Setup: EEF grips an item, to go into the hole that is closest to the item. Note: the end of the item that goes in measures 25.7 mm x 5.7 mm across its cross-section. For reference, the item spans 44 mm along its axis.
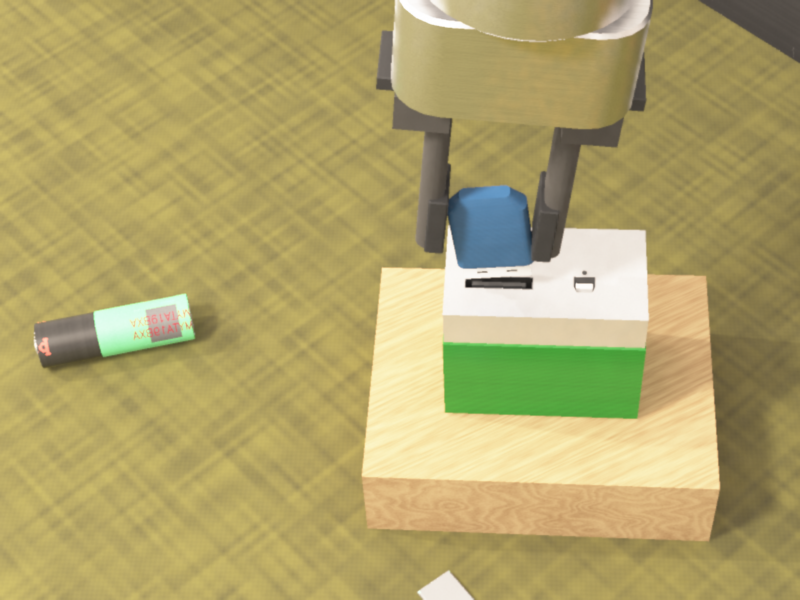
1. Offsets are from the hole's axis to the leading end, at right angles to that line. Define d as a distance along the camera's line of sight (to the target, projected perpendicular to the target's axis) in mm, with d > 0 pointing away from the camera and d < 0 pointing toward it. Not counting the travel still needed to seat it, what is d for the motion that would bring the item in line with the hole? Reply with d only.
1.0
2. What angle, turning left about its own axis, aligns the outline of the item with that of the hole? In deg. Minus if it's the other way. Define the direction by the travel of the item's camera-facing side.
0
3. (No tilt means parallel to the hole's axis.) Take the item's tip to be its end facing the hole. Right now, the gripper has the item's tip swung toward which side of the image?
Right
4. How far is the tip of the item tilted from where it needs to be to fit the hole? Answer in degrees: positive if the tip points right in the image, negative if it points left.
+7°
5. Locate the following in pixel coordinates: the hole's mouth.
(498, 282)
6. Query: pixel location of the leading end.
(498, 271)
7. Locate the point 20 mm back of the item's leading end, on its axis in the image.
(492, 237)
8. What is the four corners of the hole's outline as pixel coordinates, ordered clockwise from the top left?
(465, 275), (532, 277), (532, 289), (464, 287)
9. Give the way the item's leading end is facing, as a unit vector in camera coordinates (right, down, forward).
[0.16, 0.63, 0.76]
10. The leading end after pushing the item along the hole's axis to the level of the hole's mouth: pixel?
(498, 284)
